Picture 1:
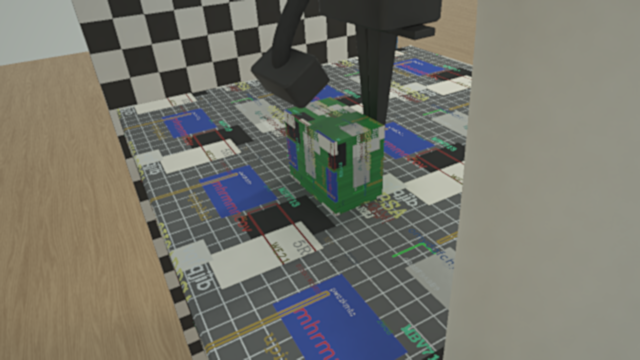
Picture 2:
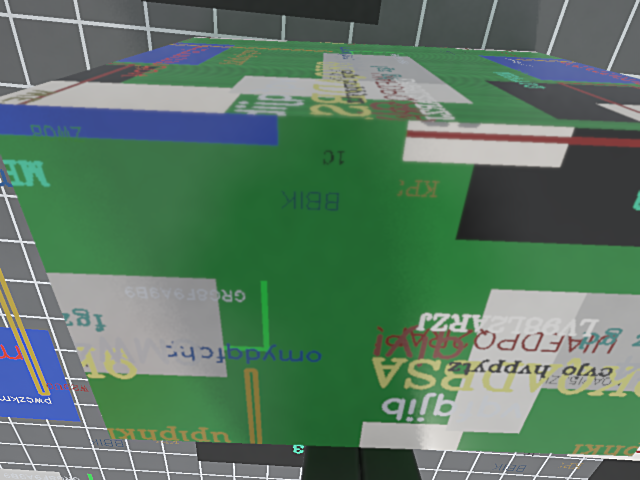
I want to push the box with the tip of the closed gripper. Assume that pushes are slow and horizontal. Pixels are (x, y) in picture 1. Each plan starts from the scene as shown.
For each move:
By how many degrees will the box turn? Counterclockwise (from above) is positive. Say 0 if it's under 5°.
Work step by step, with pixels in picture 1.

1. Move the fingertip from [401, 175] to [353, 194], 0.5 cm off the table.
Center of mass: [332, 153]
Looking along the push, its line passes 2.9 cm left of the center of mass.
Pushing on the left turns it clockwise.
Answer: -28

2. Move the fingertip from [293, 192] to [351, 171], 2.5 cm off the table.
Center of mass: [332, 153]
Looking along the push, its line passes 2.3 cm right of the center of mass.
Pushing on the right turns it counterclockwise.
Answer: 31

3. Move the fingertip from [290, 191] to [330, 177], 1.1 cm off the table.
Center of mass: [332, 153]
Looking along the push, its line passes 0.1 cm right of the center of mass.
That leaves almost no lever to turn it.
Answer: 0
